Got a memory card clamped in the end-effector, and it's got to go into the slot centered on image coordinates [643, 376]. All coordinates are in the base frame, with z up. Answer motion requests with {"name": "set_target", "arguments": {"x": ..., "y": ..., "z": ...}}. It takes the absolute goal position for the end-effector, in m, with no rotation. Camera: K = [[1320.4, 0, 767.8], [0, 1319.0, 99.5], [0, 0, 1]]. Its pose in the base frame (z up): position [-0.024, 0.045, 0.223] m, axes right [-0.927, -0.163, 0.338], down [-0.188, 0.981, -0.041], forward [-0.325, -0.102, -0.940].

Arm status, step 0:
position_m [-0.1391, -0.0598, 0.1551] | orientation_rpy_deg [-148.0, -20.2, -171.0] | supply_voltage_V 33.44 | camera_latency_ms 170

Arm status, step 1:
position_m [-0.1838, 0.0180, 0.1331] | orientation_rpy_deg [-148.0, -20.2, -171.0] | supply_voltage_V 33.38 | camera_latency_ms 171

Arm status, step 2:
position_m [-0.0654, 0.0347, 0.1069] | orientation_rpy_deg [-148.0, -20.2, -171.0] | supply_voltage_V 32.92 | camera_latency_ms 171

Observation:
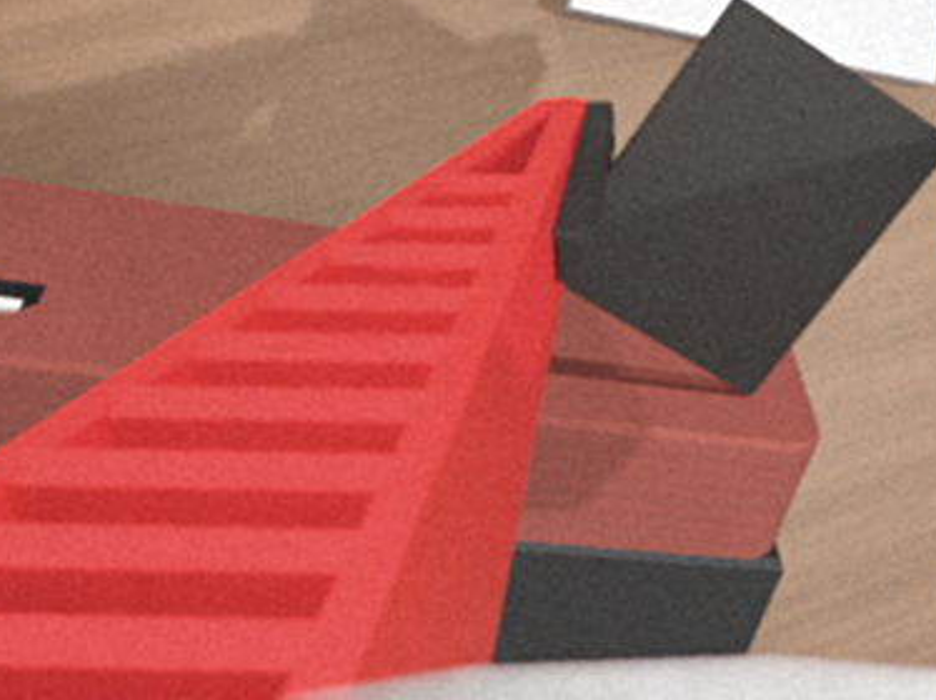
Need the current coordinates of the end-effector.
[-0.0654, 0.0347, 0.1069]

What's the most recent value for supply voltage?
32.92 V

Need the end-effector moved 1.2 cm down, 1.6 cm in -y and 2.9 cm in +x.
{"name": "set_target", "arguments": {"x": -0.0364, "y": 0.0187, "z": 0.0949}}

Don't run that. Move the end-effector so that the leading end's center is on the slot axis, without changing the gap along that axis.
{"name": "set_target", "arguments": {"x": -0.0736, "y": 0.0246, "z": 0.0903}}

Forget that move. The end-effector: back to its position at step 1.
{"name": "set_target", "arguments": {"x": -0.1838, "y": 0.0180, "z": 0.1331}}
